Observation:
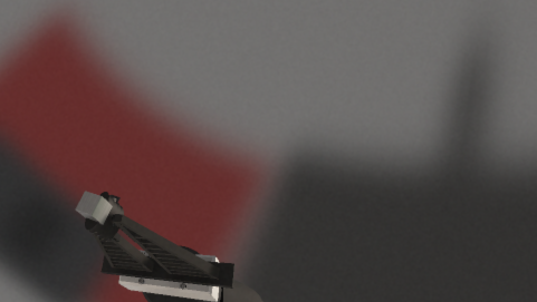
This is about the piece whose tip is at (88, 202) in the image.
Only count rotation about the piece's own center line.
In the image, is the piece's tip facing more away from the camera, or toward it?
Toward
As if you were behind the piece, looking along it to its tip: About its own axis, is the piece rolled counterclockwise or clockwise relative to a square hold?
Counterclockwise
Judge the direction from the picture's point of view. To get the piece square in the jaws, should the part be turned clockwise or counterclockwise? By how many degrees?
Counterclockwise, 17.5 degrees
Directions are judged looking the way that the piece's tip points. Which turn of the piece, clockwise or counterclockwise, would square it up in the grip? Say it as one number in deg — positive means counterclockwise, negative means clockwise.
-17.5
